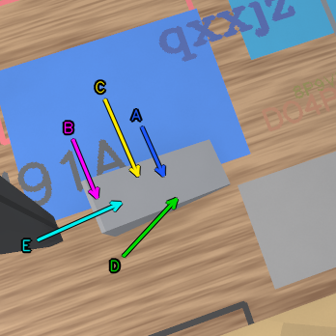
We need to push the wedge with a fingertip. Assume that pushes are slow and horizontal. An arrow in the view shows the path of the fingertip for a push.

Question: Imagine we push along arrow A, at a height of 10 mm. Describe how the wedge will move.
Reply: It slides, and turns clockwise by about 25° (seen from above).
